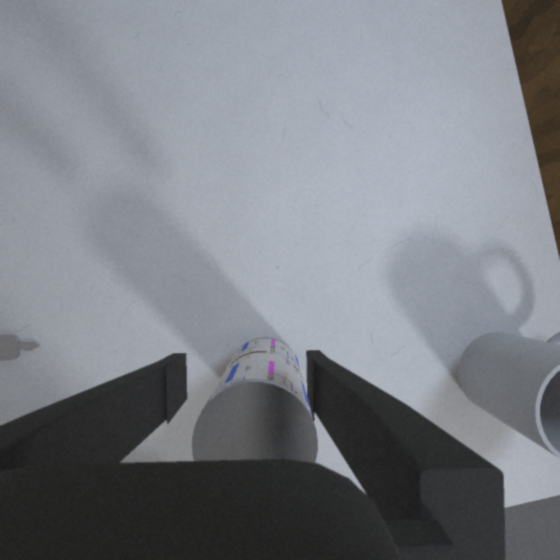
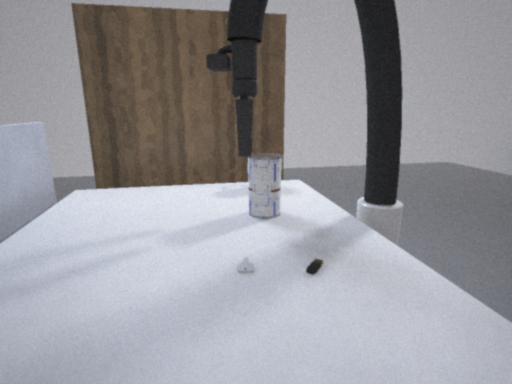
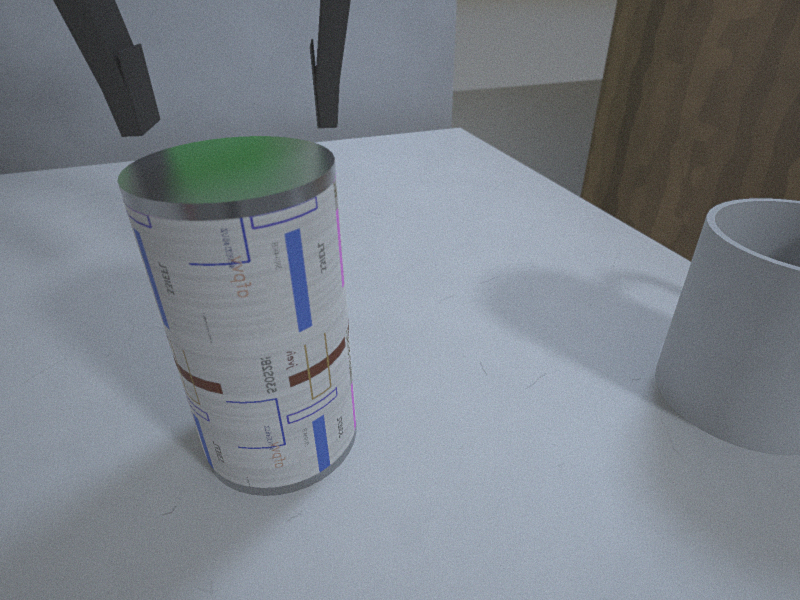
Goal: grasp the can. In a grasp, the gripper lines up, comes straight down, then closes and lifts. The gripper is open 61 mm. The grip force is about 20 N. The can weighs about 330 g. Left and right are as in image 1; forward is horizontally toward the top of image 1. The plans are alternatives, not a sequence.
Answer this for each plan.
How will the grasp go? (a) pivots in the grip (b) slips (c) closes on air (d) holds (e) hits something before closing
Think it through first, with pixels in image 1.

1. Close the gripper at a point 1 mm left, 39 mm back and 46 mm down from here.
Open fingertips: (206, 413) and (298, 410)
Their height above the table: 80 mm
Way in: a finger hits the can at (306, 467).
Answer: e

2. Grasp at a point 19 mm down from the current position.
Open fingertips: (196, 365) and (303, 363)
Their height above the table: 106 mm
Way in: clear.
The fingers overlap it by 16 mm from their tips.
They meet a corner or a slope.
That's too steep for friction to hold.
Answer: b
